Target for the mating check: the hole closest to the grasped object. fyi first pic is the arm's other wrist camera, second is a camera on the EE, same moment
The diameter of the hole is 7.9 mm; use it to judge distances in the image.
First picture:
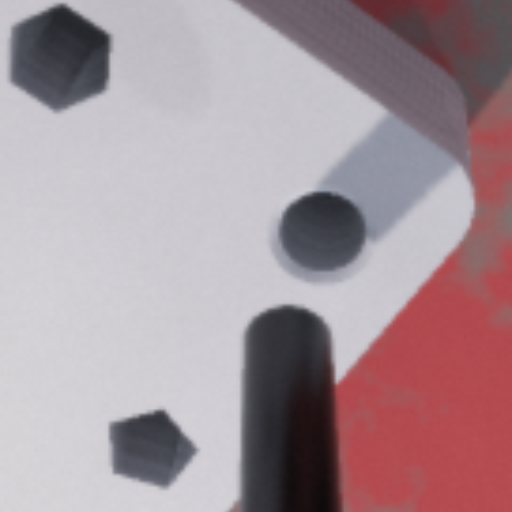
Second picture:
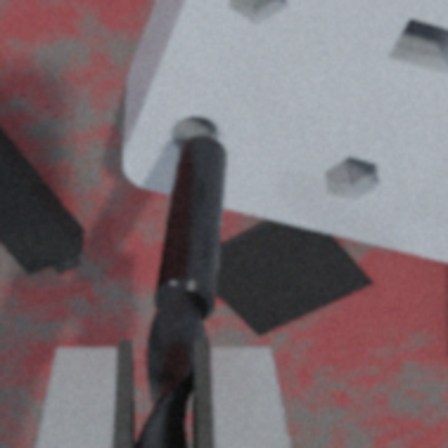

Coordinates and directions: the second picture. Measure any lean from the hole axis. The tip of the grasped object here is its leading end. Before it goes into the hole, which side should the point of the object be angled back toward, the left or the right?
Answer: It should be angled back toward the left.
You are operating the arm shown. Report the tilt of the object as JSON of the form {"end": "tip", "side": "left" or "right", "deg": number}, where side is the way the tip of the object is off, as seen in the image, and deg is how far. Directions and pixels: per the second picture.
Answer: {"end": "tip", "side": "right", "deg": 6}
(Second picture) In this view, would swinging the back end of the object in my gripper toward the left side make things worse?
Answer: Yes
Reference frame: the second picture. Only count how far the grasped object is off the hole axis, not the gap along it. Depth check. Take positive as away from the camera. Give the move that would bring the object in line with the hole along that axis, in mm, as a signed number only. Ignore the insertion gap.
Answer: +5.4
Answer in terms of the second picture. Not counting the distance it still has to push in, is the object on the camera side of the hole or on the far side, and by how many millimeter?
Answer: On the camera side, 5.4 mm.
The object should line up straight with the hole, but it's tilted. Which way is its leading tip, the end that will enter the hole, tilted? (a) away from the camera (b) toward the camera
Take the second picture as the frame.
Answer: a
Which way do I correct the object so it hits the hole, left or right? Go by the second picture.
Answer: left
